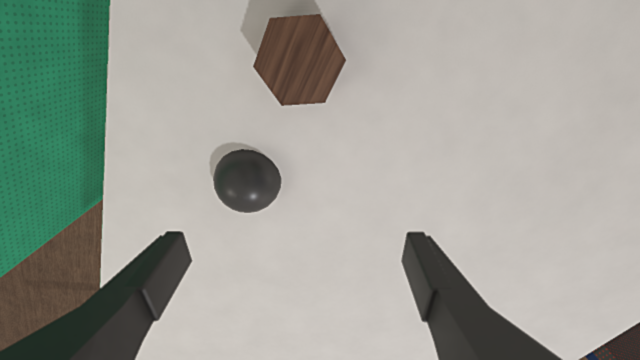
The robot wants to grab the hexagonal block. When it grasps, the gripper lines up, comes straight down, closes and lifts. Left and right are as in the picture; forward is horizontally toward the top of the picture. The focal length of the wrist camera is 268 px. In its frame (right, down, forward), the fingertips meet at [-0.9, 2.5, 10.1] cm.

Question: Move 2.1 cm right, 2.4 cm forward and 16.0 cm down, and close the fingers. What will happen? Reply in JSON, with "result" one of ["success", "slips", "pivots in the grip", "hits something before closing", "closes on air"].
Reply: {"result": "hits something before closing"}

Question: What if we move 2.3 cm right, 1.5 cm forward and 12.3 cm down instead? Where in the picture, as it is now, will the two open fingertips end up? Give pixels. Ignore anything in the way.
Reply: [285, 116] and [393, 116]
